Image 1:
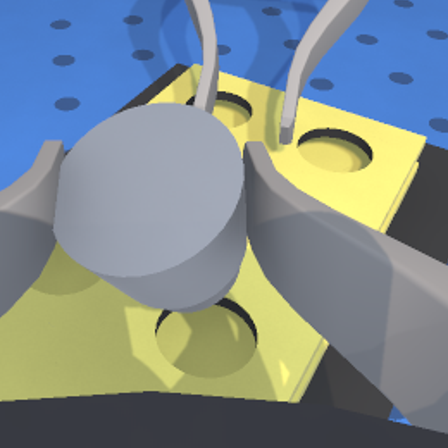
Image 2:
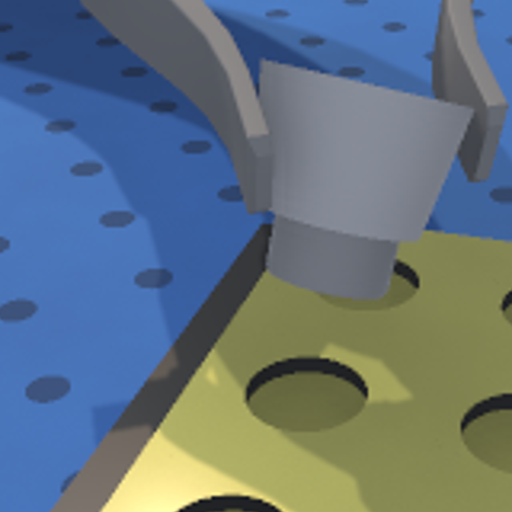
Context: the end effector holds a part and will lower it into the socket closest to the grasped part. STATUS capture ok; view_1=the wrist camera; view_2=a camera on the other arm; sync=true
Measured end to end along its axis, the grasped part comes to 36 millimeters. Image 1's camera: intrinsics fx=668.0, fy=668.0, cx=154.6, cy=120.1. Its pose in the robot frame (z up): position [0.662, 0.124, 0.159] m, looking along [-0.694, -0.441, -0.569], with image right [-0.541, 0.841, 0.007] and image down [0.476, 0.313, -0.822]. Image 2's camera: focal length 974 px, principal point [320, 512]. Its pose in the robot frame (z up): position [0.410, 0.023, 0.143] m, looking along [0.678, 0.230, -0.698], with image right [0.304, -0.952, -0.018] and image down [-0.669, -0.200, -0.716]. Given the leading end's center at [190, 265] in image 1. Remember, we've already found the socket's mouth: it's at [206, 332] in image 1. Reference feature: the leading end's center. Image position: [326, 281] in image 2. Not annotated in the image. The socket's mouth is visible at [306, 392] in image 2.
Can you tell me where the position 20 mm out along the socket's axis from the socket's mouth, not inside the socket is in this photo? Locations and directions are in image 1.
[210, 278]
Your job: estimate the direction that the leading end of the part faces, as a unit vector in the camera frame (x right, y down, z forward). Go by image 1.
[0.30, 0.60, 0.74]
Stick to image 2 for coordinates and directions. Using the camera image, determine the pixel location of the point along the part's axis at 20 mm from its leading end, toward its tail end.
[349, 174]
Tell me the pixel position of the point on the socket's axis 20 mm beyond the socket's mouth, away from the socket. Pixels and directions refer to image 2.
[303, 310]
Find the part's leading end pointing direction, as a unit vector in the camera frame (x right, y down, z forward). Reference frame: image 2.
[-0.21, 0.89, 0.40]
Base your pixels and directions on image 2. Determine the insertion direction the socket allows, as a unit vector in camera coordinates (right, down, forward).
[0.02, 0.72, 0.70]
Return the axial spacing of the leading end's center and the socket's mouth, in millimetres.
25
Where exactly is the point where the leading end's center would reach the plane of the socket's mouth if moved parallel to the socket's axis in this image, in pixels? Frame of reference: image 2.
[327, 387]
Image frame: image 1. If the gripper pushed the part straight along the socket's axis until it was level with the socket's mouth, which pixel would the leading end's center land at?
[187, 334]
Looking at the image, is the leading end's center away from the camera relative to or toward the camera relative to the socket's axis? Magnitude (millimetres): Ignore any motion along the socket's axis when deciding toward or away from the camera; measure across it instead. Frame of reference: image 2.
2 mm away
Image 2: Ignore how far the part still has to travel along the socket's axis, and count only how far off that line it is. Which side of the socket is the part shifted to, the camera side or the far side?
The far side, 2 mm.
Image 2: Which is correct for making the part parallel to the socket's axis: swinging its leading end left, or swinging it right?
Right
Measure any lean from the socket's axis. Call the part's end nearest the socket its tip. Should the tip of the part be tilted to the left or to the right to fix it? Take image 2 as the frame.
The tip should be tilted to the right.
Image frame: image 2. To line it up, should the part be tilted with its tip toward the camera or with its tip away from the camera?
Tilt it 19.8° with its tip away from the camera.
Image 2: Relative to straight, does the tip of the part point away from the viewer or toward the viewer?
toward
